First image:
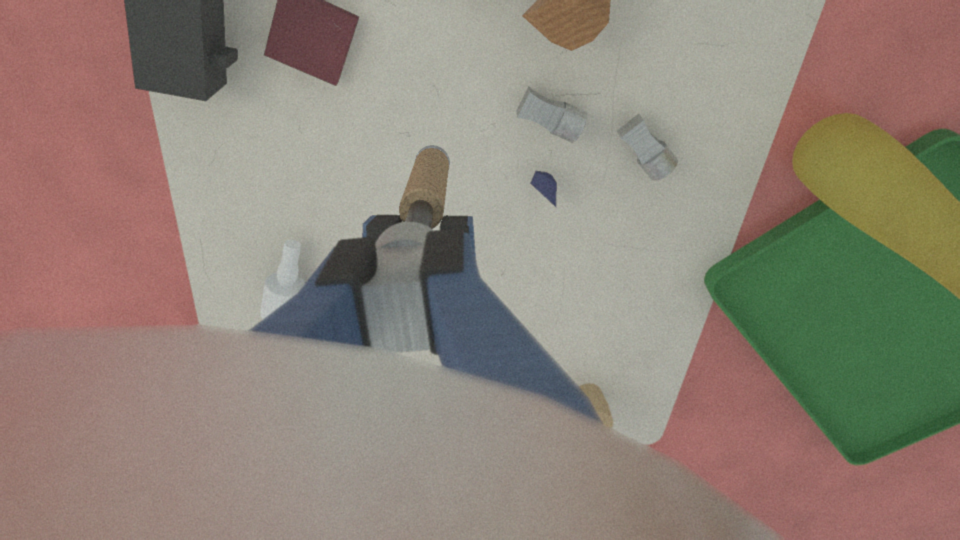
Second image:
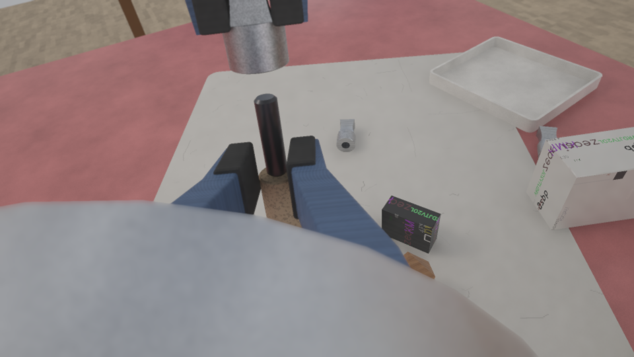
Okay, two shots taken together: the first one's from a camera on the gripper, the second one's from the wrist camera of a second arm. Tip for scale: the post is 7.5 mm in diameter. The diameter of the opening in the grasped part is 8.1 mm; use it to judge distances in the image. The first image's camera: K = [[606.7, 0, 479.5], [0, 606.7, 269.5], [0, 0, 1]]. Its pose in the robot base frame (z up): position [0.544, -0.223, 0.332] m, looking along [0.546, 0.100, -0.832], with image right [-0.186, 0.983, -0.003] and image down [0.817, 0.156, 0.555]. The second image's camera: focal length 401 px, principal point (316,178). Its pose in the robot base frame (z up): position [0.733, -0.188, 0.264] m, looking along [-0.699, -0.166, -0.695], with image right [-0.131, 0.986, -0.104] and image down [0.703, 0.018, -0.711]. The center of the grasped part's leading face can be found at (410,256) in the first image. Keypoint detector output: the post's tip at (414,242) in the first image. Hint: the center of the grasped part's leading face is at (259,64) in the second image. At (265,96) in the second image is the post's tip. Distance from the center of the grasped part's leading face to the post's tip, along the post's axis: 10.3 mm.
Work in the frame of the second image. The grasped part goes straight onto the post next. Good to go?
Yes. It's lined up and straight, so slide it straight on.
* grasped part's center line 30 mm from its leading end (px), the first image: (398,310)
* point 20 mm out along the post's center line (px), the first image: (407,271)
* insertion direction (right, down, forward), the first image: [-0.02, -0.38, 0.92]
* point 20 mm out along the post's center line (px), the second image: (254,31)
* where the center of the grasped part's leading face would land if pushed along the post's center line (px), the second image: (265,96)
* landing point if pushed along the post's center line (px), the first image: (414,242)

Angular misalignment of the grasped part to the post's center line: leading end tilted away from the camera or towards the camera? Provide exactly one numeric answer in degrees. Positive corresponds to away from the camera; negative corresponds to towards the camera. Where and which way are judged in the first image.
0
